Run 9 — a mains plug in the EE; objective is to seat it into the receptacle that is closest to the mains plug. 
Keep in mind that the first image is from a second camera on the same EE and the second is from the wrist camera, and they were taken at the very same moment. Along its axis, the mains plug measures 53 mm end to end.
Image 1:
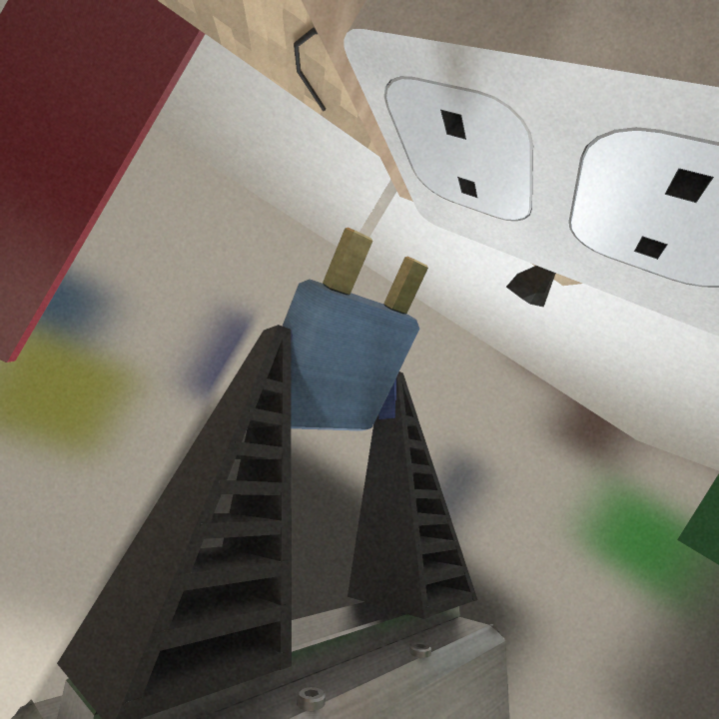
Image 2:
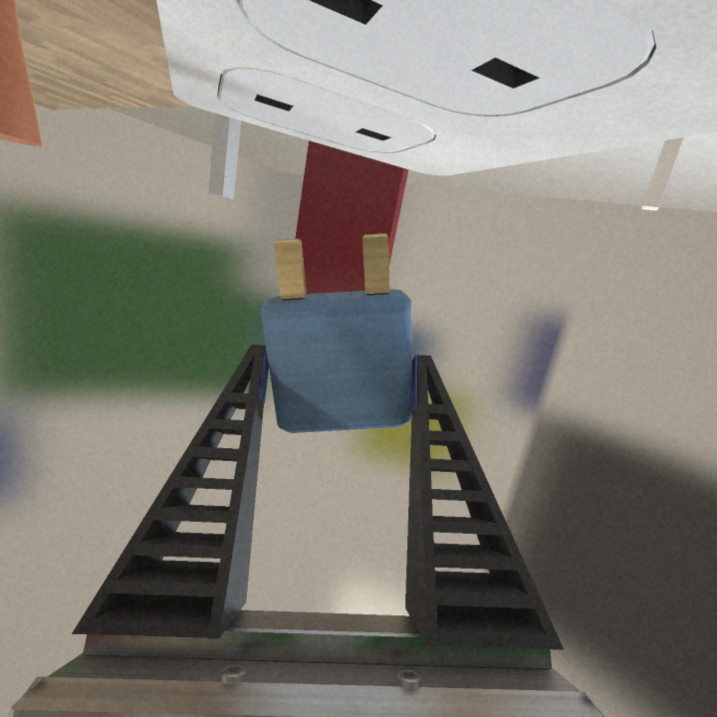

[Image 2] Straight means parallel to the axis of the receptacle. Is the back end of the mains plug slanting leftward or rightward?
It slants rightward.
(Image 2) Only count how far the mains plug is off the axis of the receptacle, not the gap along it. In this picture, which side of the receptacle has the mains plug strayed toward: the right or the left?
It has strayed toward the right.
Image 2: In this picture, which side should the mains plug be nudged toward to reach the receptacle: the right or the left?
It should be nudged toward the left.
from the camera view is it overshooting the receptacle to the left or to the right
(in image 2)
to the right
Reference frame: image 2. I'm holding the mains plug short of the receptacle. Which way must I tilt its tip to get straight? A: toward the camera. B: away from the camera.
B
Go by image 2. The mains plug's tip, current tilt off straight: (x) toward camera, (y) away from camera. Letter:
x
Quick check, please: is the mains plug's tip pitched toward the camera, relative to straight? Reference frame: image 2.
Yes
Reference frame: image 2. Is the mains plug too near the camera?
No
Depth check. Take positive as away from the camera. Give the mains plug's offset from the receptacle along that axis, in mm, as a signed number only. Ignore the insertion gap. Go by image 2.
+10.4
